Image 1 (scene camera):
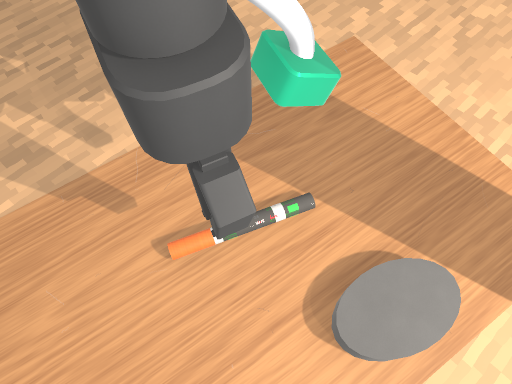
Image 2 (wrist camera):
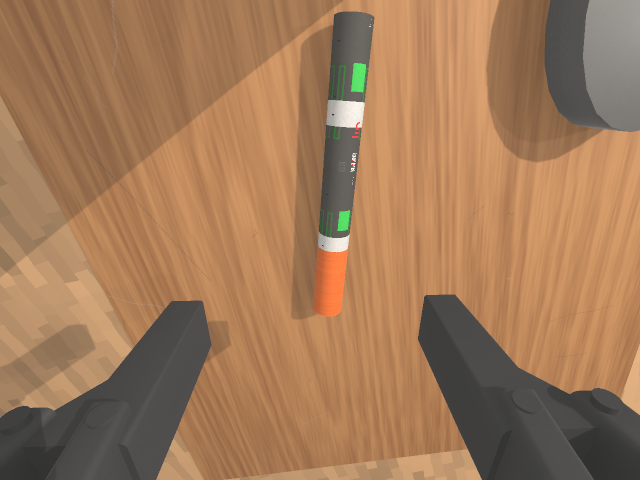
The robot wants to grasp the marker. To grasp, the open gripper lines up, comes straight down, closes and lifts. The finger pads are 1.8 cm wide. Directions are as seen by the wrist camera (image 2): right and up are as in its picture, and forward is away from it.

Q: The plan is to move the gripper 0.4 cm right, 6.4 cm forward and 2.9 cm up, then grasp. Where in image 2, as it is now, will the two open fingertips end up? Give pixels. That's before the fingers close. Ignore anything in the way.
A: (260, 232) and (387, 230)

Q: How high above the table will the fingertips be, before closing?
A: 0.8 cm

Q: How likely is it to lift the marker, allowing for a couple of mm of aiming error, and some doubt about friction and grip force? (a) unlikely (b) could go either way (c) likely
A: b

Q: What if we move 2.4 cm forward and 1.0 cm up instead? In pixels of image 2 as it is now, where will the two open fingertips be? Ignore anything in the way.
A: (230, 280) and (400, 276)

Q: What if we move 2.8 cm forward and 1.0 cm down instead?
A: (233, 331) and (398, 327)

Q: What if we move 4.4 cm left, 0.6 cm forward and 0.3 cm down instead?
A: (79, 330) and (282, 324)

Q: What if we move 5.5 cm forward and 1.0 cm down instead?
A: (248, 314) and (384, 310)
